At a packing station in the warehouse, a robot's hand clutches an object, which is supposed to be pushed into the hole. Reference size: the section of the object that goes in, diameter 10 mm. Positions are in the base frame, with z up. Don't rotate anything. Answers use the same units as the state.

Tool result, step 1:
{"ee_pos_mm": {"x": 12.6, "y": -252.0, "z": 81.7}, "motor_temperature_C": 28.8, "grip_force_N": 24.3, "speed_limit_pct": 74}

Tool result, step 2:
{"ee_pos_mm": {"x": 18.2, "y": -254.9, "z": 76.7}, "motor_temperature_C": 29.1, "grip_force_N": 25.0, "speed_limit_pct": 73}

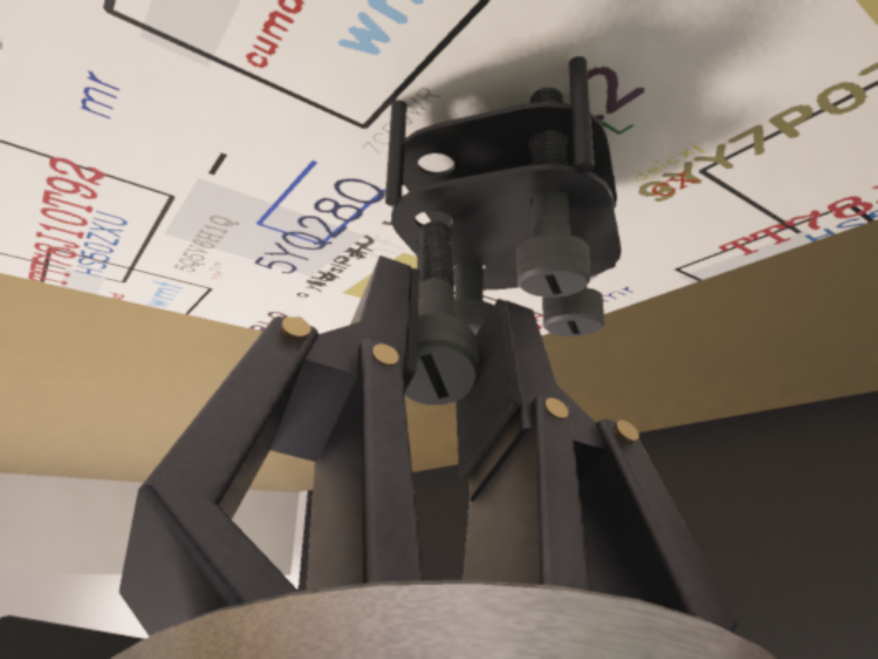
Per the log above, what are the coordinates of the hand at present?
{"x": 18.2, "y": -254.9, "z": 76.7}
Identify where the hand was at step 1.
{"x": 12.6, "y": -252.0, "z": 81.7}
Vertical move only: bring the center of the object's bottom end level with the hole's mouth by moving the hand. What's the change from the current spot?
{"x": 0.0, "y": 0.0, "z": -5.4}
